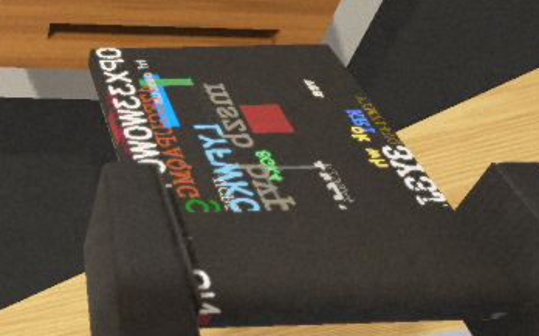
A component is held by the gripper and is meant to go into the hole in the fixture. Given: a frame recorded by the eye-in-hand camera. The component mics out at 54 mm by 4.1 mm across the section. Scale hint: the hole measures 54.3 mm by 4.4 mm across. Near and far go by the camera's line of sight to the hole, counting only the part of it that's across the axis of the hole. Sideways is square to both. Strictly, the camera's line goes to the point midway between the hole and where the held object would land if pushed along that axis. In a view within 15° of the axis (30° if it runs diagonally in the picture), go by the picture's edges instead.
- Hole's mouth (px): (163,34)
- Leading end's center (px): (206,53)
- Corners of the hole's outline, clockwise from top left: (49,23), (280,29), (273,46), (47,39)
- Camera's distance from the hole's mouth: 17.8 cm
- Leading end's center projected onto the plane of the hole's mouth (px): (197,34)

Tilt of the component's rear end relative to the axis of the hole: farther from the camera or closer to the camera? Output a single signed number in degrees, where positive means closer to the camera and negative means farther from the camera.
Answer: -1.4

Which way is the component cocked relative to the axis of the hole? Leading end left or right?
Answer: Left

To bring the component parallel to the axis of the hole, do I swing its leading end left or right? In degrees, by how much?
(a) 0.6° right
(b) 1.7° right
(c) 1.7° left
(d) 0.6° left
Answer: b

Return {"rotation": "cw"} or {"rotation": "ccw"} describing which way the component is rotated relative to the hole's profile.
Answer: {"rotation": "ccw"}

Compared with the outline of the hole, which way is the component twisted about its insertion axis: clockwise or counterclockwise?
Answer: It's twisted counterclockwise.
